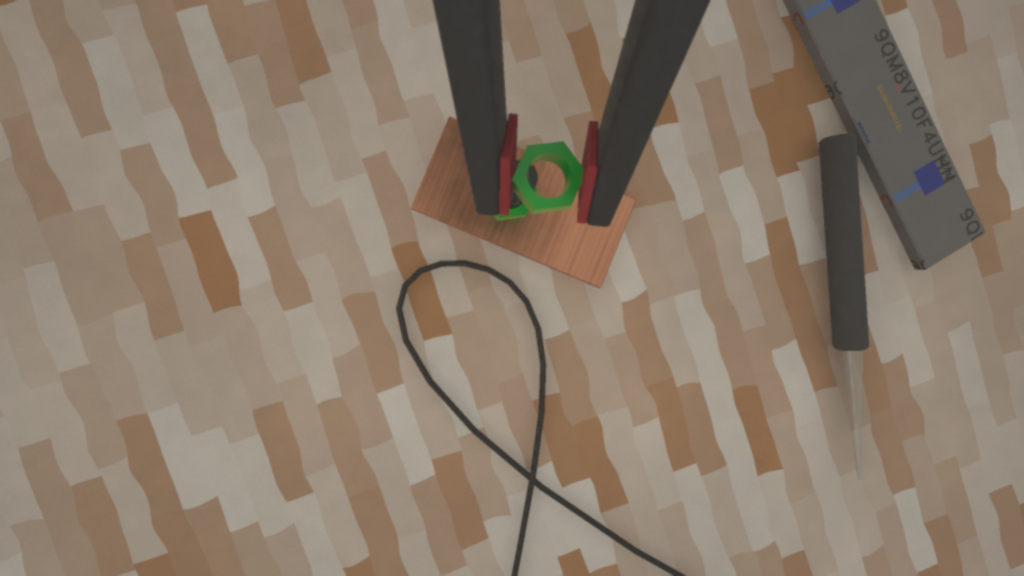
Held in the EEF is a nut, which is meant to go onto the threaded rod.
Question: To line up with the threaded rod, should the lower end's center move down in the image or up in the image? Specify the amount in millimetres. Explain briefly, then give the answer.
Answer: Lower end at [544, 181], threaded rod at [521, 176]
Gap along the axis ≈ 8.3 mm
Pushed straight on, it lands at [539, 186]
Its miss has a component of 9.7 px down in the image
Scale that way ≈ 3.61 px/mm
Offset = 9.7 / 3.61 = 2.7 mm
Answer: Up, 2.7 mm

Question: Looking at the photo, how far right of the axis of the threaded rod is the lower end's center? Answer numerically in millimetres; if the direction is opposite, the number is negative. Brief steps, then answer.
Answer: Lower end at [544, 181], threaded rod at [521, 176]
Gap along the axis ≈ 8.3 mm
Pushed straight on, it lands at [539, 186]
Its miss has a component of 17.9 px right
Scale that way ≈ 3.55 px/mm
Offset = 17.9 / 3.55 = 5.0 mm
Answer: 5.0
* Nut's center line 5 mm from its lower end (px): [547, 178]
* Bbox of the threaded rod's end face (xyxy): [504, 159, 538, 194]
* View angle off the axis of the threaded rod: 13°
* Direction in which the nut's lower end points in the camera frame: [-0.08, -0.03, 1.00]
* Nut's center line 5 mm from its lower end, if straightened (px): [548, 178]
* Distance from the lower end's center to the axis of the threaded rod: 5.7 mm
